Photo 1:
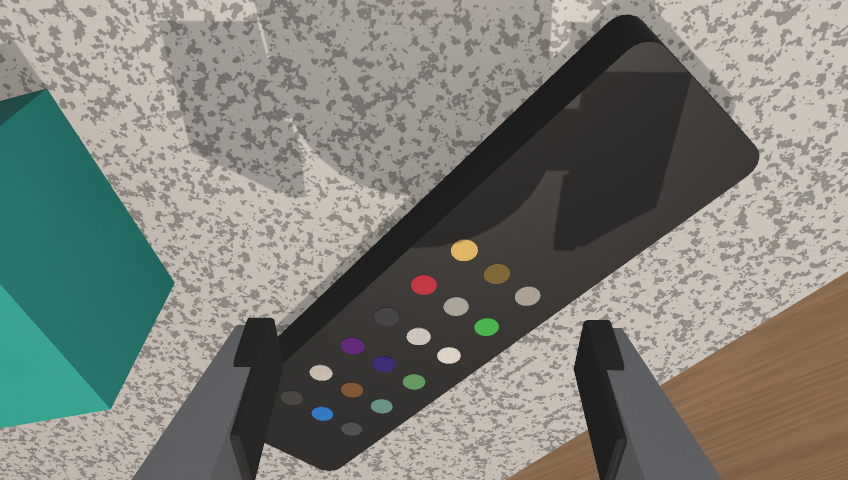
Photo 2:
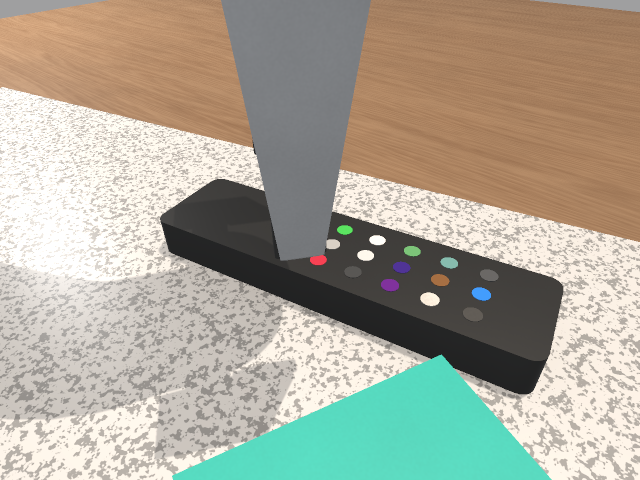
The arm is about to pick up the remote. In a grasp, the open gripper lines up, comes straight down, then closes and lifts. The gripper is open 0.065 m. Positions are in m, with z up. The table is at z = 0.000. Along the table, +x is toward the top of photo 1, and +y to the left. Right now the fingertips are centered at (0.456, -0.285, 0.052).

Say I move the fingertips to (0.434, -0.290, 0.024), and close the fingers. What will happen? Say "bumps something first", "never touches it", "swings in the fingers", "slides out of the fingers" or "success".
never touches it

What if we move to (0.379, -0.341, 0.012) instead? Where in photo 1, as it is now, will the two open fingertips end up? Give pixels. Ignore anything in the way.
(497, 415) and (687, 417)

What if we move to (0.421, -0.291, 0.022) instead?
(336, 351) and (560, 353)

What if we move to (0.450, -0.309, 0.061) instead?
(387, 393) and (694, 395)

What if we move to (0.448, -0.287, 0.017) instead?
(317, 269) and (557, 271)
